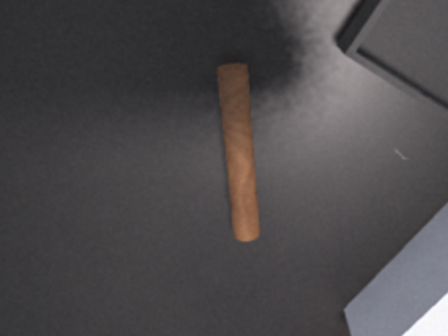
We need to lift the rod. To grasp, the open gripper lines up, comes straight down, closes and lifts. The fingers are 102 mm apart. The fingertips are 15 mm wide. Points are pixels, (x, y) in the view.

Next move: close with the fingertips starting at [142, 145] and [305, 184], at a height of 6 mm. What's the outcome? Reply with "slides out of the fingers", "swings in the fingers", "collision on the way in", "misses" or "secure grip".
secure grip
